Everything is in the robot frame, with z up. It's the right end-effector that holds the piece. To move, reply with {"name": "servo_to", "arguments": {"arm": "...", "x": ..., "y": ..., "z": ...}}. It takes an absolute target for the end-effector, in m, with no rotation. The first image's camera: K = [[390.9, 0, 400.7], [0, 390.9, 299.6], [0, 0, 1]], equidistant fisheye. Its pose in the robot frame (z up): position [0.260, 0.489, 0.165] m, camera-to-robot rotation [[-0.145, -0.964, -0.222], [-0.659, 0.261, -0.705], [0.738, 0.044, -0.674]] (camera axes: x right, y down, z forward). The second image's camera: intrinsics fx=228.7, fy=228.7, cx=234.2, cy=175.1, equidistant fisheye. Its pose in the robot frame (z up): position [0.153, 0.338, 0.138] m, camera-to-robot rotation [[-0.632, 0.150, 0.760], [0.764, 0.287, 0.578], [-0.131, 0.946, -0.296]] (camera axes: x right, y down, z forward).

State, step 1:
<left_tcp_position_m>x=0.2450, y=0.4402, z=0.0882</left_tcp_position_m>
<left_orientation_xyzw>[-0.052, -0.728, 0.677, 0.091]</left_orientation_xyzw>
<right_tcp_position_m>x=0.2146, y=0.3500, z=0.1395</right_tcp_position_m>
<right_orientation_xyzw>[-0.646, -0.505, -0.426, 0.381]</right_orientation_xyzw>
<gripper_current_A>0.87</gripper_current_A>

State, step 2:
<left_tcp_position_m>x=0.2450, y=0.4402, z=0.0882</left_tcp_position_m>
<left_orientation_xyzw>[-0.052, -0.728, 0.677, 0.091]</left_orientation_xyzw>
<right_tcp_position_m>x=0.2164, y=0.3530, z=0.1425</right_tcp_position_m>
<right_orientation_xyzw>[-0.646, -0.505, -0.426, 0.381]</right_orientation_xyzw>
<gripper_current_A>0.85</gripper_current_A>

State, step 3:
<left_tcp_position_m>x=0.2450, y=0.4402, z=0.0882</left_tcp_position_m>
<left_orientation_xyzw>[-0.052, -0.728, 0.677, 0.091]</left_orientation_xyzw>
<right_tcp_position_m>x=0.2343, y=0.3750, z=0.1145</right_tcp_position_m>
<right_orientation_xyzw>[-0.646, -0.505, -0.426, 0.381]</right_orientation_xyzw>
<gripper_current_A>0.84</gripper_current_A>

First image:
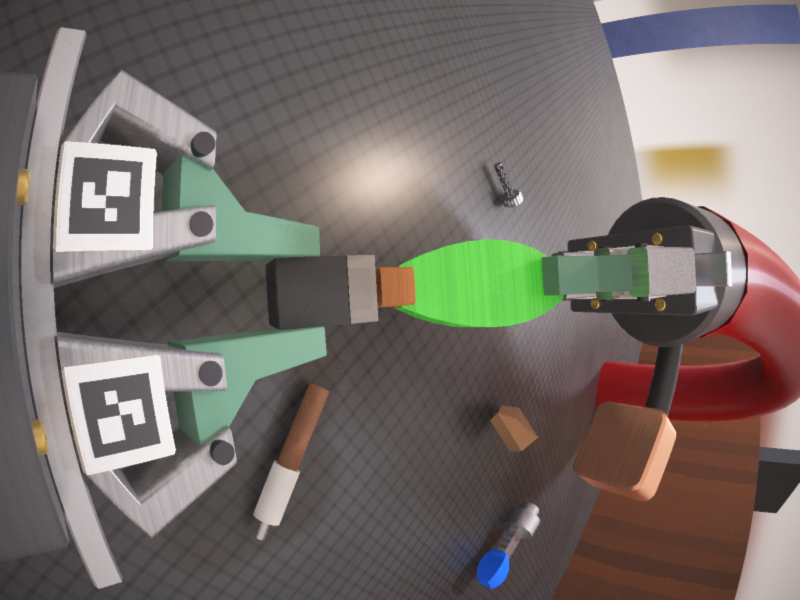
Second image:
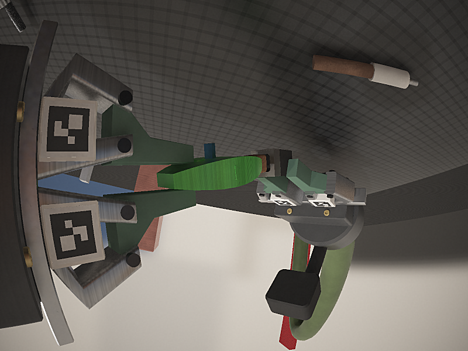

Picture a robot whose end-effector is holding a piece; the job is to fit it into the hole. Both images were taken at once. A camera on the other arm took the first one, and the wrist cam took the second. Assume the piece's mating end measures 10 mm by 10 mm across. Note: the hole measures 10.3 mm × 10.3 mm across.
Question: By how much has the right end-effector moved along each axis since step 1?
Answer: x=0.0197, y=0.0250, z=-0.0250
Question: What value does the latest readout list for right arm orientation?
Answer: [-0.646, -0.505, -0.426, 0.381]
